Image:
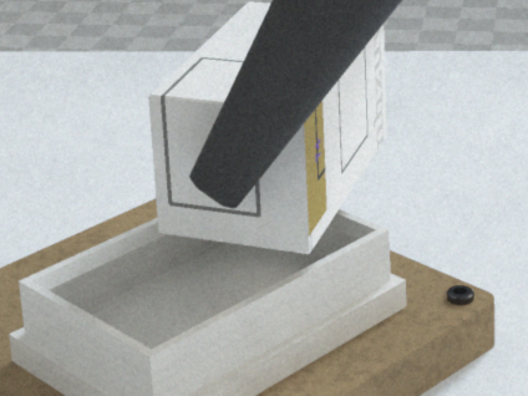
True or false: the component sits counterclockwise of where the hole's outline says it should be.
True.

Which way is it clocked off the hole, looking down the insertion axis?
Counterclockwise

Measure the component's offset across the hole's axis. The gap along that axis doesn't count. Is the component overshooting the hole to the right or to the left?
right

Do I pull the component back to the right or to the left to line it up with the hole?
left

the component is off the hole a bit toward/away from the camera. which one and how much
away, 12.8 mm

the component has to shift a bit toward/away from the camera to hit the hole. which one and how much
toward, 12.8 mm

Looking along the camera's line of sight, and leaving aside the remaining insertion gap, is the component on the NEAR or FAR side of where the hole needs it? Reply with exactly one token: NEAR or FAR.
FAR
